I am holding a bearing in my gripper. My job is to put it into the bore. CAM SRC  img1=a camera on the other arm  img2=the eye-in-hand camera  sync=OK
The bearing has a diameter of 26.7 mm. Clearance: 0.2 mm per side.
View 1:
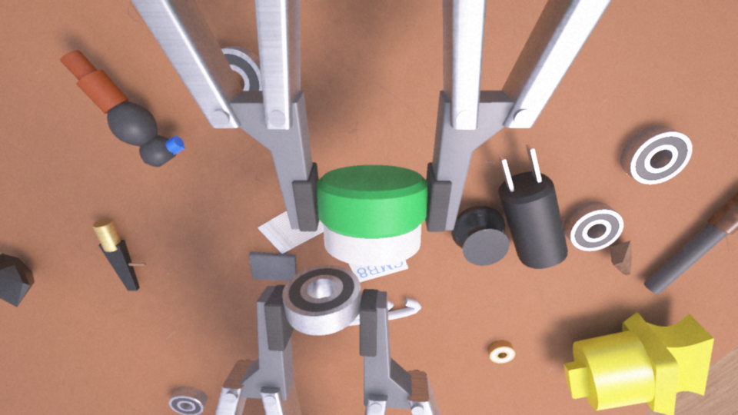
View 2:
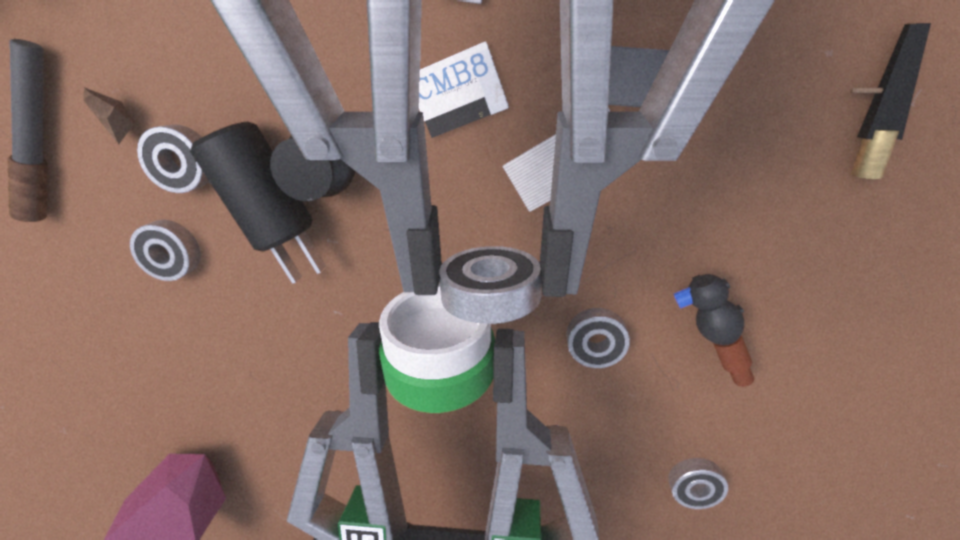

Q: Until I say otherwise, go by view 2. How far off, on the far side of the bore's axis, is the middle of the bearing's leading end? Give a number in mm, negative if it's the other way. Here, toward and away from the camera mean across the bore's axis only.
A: -9.7
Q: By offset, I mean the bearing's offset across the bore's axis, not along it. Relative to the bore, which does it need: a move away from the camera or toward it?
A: away
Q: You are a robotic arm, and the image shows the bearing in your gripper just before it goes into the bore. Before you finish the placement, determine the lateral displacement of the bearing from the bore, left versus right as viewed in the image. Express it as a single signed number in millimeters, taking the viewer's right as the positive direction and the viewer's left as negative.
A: +16.1 mm
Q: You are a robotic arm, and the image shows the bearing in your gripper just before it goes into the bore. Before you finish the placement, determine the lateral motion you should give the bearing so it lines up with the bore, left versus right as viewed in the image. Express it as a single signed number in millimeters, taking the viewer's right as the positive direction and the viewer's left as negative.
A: -16.1 mm
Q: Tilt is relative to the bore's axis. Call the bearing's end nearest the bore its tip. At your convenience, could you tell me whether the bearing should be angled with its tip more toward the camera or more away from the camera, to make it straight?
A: Away
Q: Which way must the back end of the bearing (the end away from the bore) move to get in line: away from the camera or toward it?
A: Toward it
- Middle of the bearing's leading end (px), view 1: [321, 288]
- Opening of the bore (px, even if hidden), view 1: [372, 242]
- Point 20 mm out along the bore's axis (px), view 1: [372, 291]
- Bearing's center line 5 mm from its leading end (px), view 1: [323, 299]
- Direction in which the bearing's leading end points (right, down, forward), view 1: [-0.05, -0.90, -0.44]
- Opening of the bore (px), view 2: [435, 315]
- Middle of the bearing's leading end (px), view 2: [491, 294]
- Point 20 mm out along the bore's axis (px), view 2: [429, 260]
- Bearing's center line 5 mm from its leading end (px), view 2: [490, 278]
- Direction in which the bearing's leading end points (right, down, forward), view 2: [0.05, 0.89, 0.46]
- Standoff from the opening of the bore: 14.3 mm
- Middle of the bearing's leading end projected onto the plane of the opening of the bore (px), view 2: [491, 334]
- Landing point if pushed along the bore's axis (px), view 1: [319, 251]
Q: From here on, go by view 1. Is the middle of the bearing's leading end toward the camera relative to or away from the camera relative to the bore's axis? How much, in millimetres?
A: Toward, 5.2 mm
